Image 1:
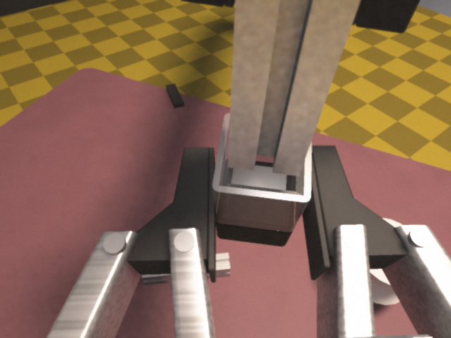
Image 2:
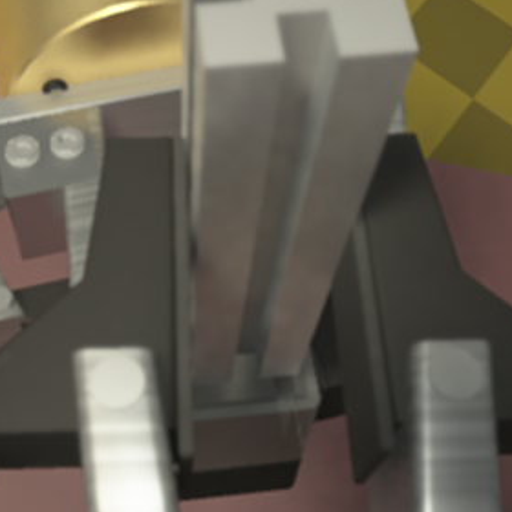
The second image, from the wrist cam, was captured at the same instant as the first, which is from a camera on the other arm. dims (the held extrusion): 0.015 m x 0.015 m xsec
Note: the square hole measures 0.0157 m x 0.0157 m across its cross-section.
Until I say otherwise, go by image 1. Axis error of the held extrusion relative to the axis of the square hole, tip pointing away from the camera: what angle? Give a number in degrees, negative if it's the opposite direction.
-7
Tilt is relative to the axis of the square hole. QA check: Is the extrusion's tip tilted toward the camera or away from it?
The tip is tilted 7° toward the camera.
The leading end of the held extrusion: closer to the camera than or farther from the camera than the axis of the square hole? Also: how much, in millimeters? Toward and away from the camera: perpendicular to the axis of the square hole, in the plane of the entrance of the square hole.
0 mm
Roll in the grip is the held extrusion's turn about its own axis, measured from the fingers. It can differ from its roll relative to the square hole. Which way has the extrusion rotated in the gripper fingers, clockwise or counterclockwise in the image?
Counterclockwise
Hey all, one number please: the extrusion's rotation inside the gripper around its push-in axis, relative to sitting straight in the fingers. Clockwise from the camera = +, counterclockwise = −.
-5°
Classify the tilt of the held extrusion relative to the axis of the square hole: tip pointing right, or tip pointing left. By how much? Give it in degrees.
0 deg
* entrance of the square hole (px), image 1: [264, 154]
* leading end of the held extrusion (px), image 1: [265, 144]
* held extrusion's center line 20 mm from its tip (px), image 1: [278, 71]
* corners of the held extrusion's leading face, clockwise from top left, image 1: [236, 115], [299, 123], [299, 176], [227, 167]
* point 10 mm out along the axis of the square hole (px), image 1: [269, 129]
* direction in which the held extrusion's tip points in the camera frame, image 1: [-0.04, 0.59, 0.81]
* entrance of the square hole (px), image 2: [235, 345]
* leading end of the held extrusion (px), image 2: [238, 329]
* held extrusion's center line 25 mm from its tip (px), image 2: [249, 256]
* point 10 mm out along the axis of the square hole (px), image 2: [238, 312]
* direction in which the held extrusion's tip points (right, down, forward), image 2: [-0.02, 0.50, 0.86]
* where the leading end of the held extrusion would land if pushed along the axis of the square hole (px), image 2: [236, 343]
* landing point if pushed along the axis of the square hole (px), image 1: [263, 155]
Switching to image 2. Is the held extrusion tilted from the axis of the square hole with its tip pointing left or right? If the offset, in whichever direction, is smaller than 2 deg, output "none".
none
